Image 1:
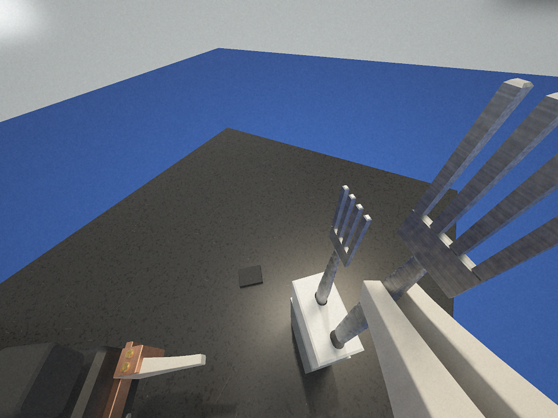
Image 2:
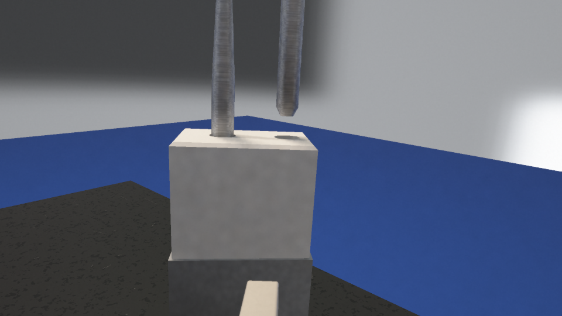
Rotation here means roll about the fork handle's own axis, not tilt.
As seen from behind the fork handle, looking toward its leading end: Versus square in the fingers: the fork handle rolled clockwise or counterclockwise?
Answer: Counterclockwise
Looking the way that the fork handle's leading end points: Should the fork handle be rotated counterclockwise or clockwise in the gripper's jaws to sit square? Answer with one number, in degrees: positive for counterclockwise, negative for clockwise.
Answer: -17
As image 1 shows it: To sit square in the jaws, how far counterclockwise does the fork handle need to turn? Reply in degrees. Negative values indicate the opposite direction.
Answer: -17
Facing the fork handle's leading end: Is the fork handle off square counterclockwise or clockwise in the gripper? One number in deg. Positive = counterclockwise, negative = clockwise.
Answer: -17
